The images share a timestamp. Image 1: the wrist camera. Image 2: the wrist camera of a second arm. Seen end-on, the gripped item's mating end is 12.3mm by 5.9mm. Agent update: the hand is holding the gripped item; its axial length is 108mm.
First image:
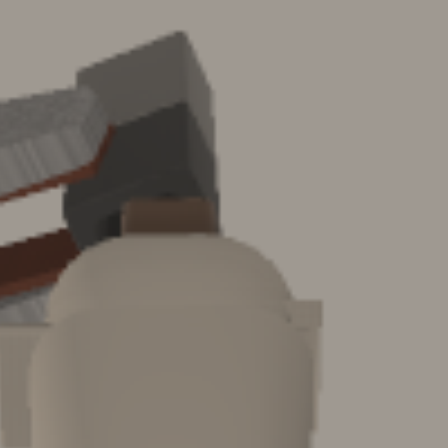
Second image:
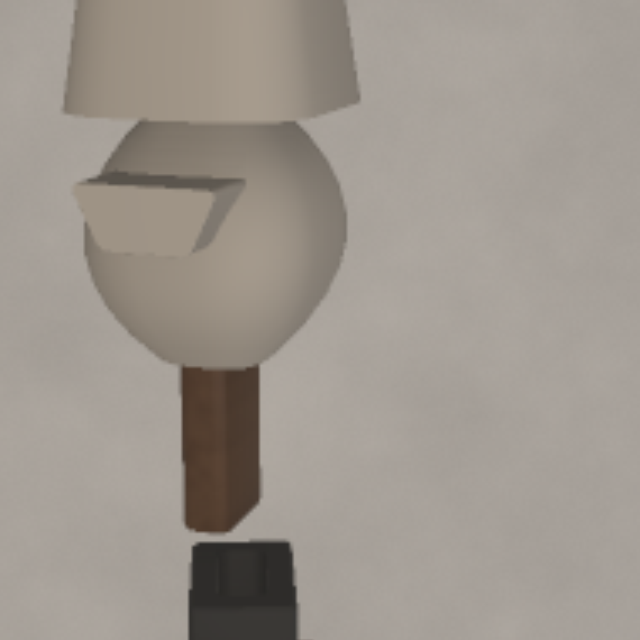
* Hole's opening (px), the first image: (141, 225)
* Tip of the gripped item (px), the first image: (169, 217)
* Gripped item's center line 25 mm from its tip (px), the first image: (170, 310)
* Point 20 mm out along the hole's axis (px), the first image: (140, 297)
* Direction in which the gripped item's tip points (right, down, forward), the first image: [-0.06, -0.45, 0.89]
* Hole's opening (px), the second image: (242, 572)
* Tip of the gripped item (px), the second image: (223, 514)
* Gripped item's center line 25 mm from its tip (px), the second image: (219, 314)
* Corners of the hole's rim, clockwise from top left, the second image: (216, 551), (267, 549), (270, 595), (215, 597)
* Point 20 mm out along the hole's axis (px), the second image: (239, 412)
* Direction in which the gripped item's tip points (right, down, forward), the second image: [0.00, 0.97, 0.24]
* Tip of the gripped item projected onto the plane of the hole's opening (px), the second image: (224, 555)
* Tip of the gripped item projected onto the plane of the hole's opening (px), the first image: (169, 199)

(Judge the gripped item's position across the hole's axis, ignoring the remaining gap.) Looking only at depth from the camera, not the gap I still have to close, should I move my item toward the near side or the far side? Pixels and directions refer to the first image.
Toward the far side.

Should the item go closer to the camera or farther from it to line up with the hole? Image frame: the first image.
Farther

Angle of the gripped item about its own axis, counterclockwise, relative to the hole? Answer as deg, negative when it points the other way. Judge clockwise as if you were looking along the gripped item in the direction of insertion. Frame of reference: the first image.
-23

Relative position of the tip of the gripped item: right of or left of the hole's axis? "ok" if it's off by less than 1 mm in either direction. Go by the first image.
Right

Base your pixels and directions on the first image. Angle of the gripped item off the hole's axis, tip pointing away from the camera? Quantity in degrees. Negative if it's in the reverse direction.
0
